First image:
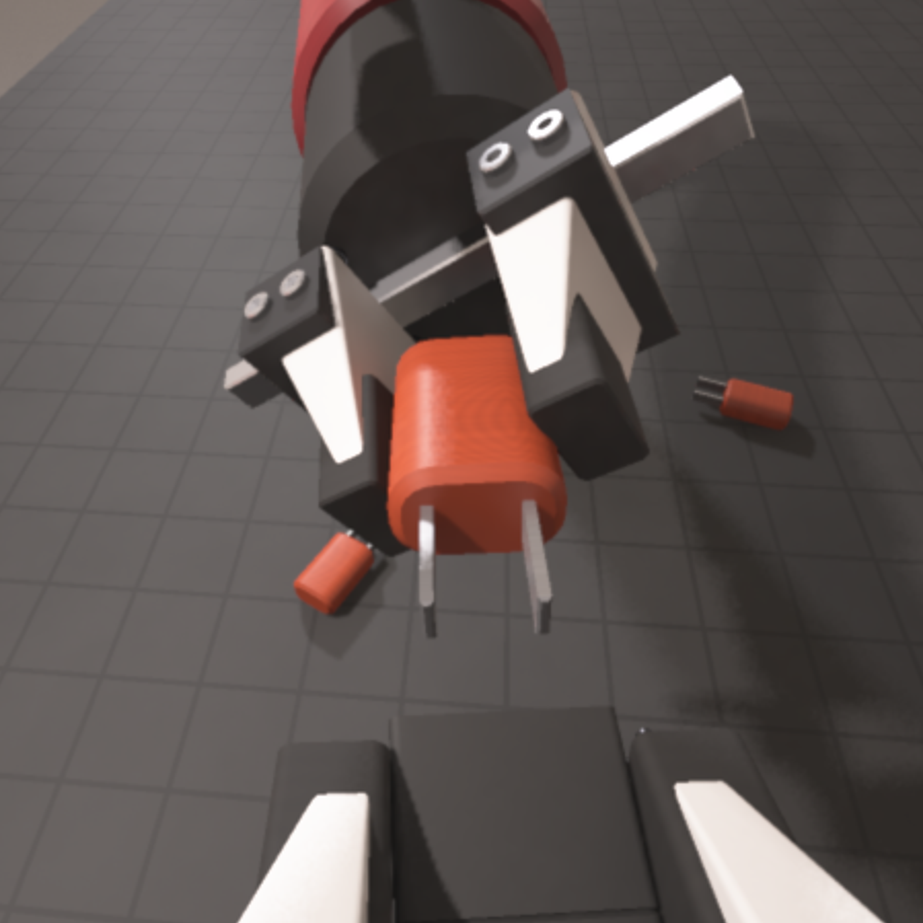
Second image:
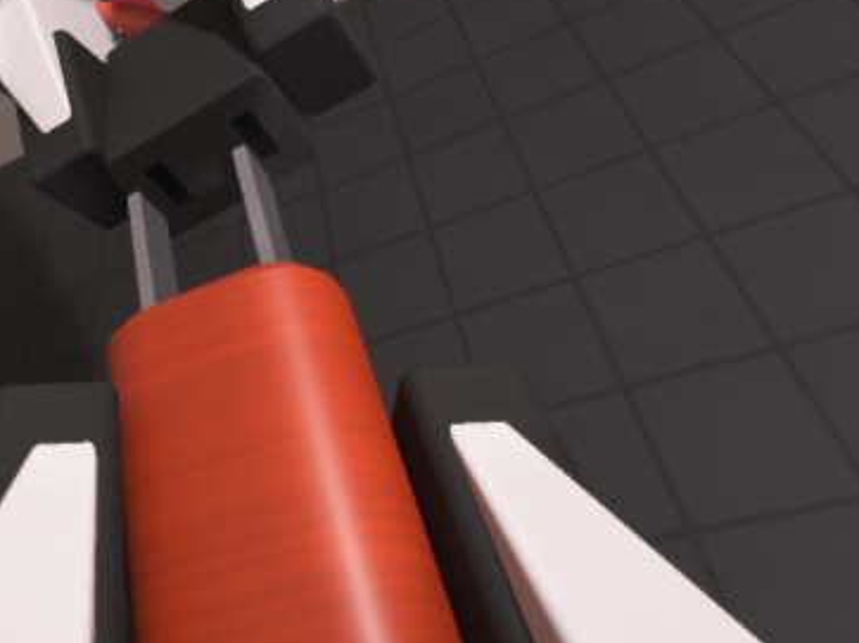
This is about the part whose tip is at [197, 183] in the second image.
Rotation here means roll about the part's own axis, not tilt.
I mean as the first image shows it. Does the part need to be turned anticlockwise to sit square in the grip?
yes
